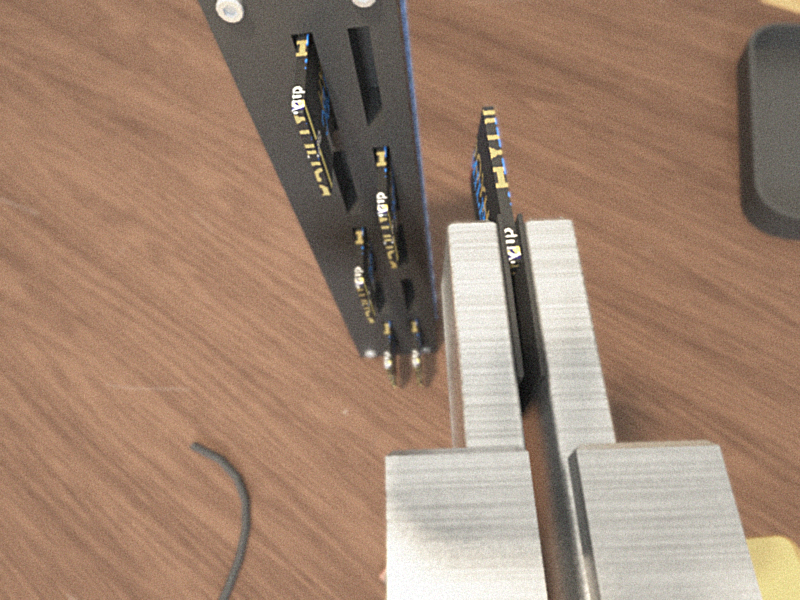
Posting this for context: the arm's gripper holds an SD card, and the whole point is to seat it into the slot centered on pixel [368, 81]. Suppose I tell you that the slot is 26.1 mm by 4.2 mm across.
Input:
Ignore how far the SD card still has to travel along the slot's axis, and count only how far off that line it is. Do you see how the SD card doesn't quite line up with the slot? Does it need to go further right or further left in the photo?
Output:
It needs to go further left.
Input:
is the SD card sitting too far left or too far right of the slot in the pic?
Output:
too far right
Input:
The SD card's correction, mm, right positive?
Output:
-22.3 mm
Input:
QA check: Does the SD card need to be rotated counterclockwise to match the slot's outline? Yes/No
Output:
Yes
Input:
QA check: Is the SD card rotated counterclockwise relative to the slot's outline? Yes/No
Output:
No
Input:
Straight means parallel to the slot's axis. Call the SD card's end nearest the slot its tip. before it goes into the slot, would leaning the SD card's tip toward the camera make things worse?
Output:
yes
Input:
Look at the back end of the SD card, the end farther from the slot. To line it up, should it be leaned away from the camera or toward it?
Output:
Toward it
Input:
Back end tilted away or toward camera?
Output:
away
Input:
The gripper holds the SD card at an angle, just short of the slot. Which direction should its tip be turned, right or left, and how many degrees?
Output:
Right, 3 degrees
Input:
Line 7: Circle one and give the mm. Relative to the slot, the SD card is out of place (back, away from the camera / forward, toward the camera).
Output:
Back, away from the camera, 6.1 mm
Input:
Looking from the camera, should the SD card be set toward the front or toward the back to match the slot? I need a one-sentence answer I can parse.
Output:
It should be set toward the front.
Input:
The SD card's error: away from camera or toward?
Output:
Away from the camera.
